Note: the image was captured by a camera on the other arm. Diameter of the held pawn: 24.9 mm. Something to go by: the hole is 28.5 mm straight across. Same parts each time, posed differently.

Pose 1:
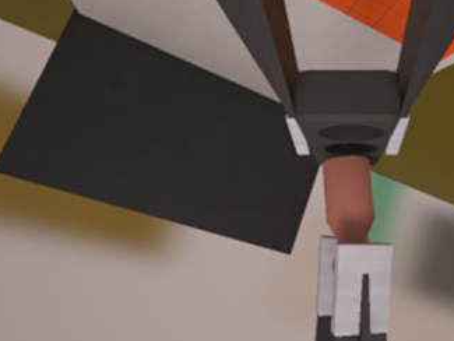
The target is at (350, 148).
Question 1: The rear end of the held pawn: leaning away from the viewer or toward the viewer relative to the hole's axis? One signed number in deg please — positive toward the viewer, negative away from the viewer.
5

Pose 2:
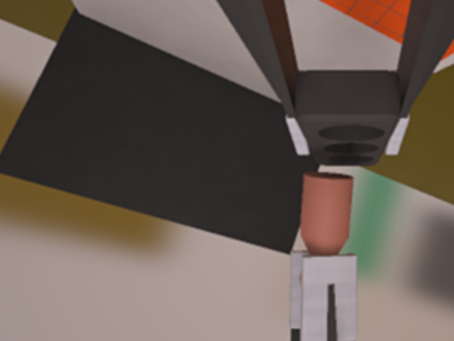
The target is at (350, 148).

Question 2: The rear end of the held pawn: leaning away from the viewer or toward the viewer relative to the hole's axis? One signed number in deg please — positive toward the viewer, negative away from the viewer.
-14

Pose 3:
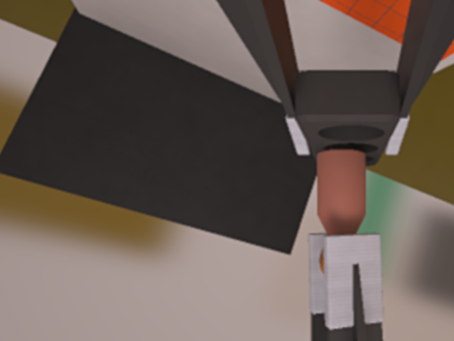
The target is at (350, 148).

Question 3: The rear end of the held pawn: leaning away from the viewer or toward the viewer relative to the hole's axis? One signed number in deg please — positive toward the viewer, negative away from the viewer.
1

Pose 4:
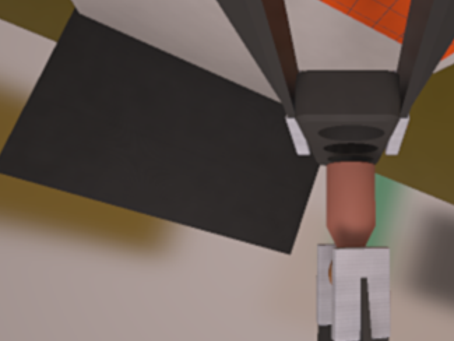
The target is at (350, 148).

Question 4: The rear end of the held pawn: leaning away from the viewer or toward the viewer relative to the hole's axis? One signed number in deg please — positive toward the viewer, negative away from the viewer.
0

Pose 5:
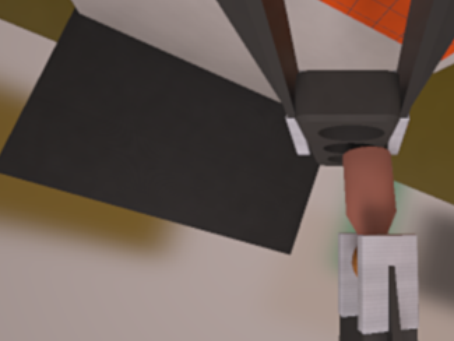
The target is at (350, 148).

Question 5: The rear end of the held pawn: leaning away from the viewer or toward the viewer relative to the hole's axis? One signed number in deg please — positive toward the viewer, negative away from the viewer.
10
